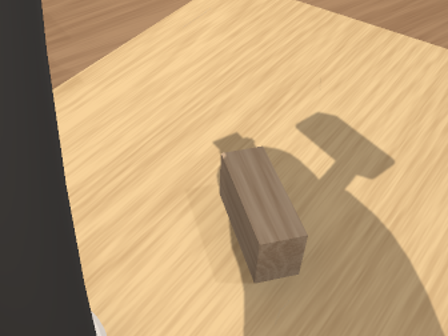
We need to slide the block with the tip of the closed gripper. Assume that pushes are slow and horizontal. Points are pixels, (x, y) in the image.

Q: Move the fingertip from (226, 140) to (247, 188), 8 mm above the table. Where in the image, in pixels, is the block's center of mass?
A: (258, 211)

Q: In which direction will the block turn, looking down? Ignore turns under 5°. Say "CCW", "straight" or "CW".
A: straight
